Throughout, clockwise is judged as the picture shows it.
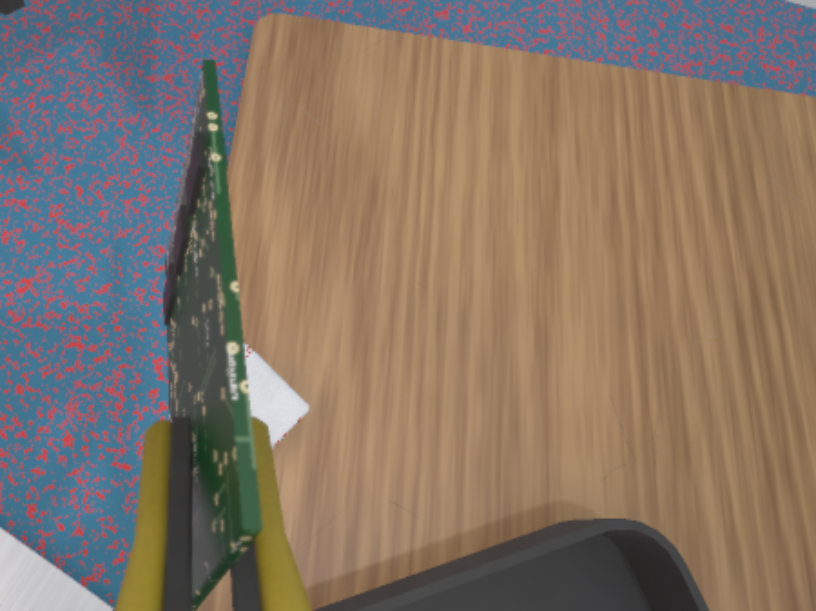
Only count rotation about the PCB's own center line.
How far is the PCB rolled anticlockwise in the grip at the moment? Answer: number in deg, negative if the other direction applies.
-9.7
